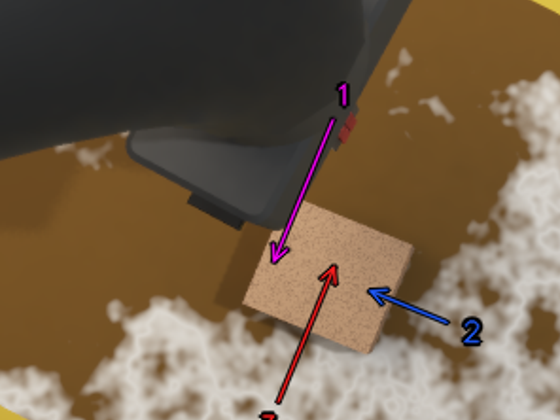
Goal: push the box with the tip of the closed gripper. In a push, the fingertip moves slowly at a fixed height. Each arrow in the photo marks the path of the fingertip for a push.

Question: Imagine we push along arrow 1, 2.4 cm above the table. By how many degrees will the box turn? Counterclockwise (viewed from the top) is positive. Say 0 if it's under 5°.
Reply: 40

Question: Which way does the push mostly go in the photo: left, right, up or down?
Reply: down

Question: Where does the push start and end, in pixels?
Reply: From (333, 119) to (274, 260)
